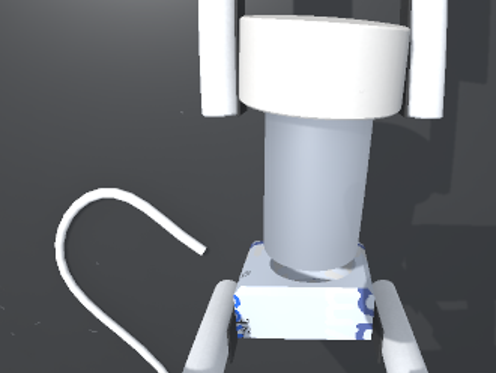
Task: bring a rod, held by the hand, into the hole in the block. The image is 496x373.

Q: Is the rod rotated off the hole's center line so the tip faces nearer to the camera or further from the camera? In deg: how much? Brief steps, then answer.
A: If it were straight, the rod would be seen about 67° from end-on
It's seen about 59° from end-on
Its rear end leans 67 - 59 = 8° nearer to the camera, so its tip points further from the camera
So: Further, 8°
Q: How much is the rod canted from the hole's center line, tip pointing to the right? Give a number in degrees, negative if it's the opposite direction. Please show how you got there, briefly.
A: Tip at [310, 244]
50 mm back along its center line: [323, 52]
If it were straight, that would be at [311, 50]
The difference has a component of 12.0 px to the right
At about 4.39 px/mm, that's 12.0 / 4.39 = 2.7 mm
Its rear end leans asin(2.7 / 50) = 3° that way, so its tip points to the left
So: -3
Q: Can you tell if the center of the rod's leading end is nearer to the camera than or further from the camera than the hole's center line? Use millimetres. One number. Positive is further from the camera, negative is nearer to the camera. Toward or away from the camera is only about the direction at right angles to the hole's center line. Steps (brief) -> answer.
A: Tip at [310, 244], hole at [312, 262]
Gap along the axis ≈ 12.5 mm
Pushed straight in, it lands at [310, 285]
Its miss has a component of 23.5 px nearer to the camera
Scale that way ≈ 1.56 px/mm
Offset = 23.5 / 1.56 = 15.1 mm
So: -15.1
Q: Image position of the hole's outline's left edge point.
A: [269, 261]
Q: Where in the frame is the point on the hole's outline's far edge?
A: [312, 245]
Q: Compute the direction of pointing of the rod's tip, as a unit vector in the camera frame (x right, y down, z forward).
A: [-0.05, 0.83, 0.55]
